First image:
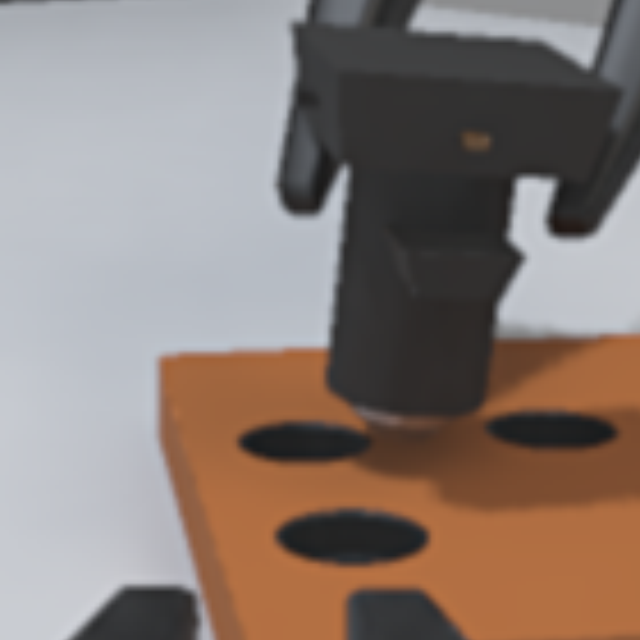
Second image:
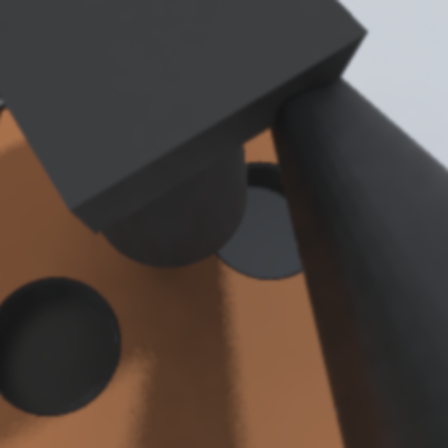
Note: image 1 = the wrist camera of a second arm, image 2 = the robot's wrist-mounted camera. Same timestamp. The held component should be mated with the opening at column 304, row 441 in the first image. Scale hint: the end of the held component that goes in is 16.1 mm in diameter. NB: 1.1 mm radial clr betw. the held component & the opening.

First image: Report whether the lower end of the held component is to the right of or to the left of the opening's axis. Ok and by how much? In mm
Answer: Right, 13.6 mm
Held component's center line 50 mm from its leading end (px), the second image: (136, 15)
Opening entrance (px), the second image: (265, 218)
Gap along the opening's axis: 3.4 mm
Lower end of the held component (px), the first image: (399, 430)
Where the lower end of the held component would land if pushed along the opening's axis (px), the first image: (399, 453)
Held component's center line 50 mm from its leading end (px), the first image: (444, 77)
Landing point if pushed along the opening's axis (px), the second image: (172, 221)
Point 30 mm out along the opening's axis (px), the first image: (304, 238)
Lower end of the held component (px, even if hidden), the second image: (172, 211)
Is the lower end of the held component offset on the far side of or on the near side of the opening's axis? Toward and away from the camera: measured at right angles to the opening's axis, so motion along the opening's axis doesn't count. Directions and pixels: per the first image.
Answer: Near side
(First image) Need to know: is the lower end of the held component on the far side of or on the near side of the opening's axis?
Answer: Near side
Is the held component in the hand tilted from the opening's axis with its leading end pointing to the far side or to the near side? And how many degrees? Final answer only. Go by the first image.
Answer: Far side, 2°
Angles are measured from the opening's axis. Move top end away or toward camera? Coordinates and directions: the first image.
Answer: away
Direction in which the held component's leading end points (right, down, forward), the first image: [-0.09, 0.93, 0.35]
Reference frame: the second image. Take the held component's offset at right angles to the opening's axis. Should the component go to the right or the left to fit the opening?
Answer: It should go to the right.
